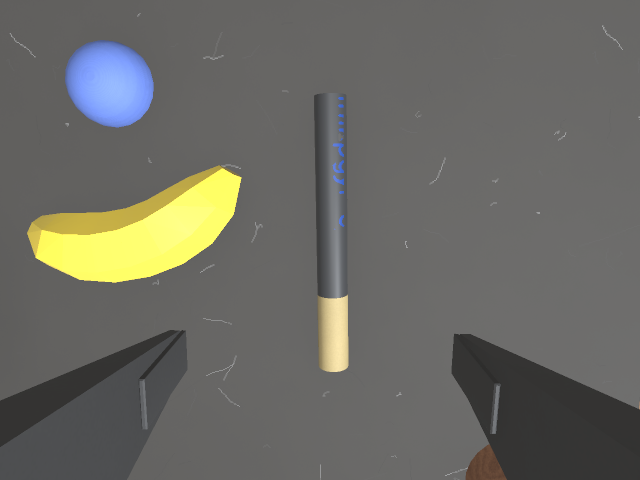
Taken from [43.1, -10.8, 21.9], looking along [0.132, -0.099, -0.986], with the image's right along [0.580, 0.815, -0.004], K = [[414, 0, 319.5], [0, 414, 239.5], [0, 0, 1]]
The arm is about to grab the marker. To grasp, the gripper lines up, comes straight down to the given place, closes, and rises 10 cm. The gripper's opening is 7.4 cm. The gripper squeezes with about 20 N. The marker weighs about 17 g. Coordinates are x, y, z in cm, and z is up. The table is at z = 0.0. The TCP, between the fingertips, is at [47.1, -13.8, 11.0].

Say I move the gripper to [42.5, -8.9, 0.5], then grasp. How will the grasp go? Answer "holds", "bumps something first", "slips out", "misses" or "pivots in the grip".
holds

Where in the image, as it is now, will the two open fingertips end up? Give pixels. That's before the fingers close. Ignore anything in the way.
[271, 137] and [418, 139]
